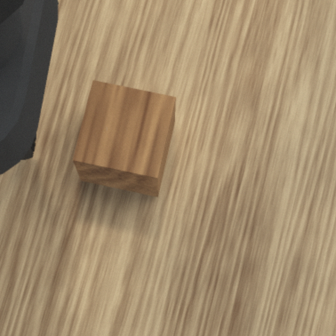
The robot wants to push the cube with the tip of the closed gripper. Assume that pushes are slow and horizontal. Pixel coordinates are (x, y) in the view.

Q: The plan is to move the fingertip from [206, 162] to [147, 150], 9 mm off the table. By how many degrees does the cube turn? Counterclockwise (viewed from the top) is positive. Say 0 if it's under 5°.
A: 0
